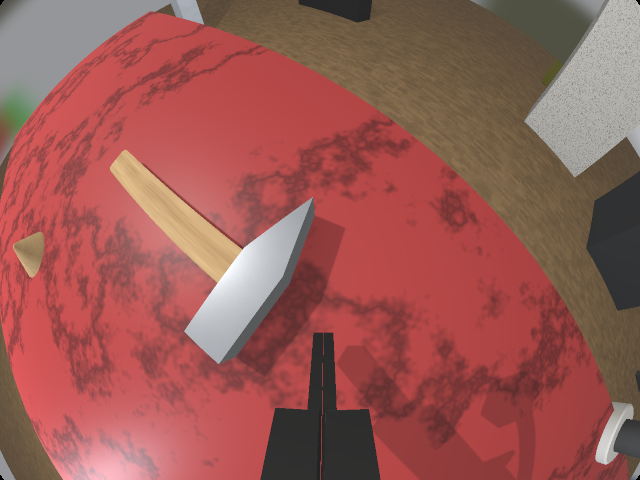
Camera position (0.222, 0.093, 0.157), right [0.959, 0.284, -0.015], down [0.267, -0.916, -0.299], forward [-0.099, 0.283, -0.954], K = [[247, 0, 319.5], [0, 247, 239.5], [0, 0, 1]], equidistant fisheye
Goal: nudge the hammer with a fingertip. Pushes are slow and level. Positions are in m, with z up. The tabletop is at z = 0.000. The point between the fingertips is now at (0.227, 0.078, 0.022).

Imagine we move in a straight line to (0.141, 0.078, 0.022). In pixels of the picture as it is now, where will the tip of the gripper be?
(187, 294)

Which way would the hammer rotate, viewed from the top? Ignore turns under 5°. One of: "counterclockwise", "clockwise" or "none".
clockwise

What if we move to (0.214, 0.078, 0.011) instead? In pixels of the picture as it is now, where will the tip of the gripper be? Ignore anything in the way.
(301, 336)
